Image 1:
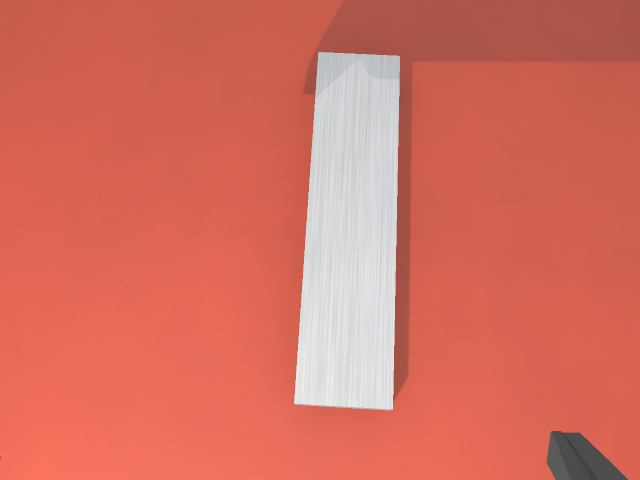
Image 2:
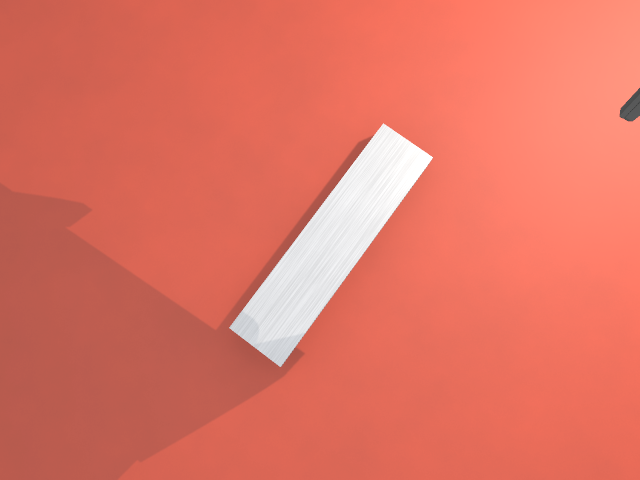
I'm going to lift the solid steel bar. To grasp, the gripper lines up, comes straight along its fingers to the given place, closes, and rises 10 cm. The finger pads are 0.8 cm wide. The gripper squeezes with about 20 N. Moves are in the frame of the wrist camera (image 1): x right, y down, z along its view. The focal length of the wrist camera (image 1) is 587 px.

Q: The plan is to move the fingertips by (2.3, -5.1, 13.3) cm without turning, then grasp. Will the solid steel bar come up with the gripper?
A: No

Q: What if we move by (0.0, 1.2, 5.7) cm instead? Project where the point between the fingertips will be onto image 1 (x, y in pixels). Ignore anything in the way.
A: (288, 418)

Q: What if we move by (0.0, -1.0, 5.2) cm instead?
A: (287, 346)

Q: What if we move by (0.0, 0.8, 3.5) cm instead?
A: (283, 426)

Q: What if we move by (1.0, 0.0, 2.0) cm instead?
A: (321, 414)

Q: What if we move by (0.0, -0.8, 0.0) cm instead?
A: (272, 404)

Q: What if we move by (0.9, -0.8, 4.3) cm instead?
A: (319, 360)
